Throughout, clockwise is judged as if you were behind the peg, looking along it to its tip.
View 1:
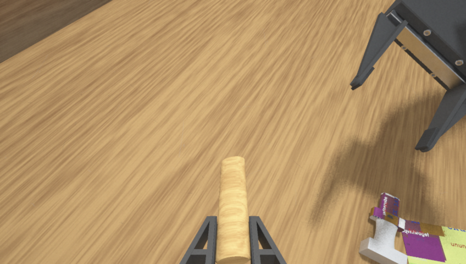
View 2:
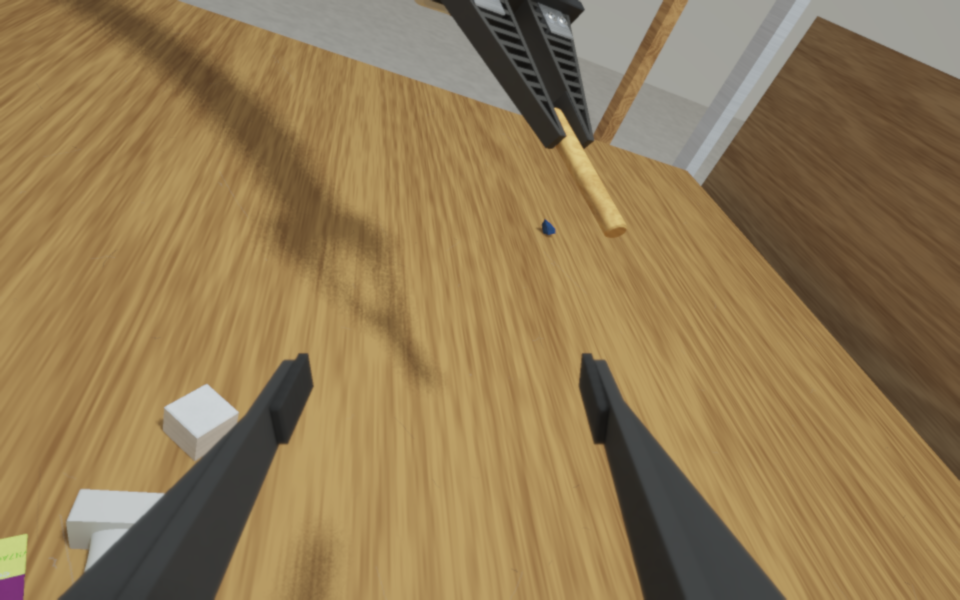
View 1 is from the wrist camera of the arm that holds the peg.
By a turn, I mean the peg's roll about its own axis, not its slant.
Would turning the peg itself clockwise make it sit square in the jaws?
yes
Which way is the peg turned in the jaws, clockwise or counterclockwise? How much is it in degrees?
counterclockwise, 15°
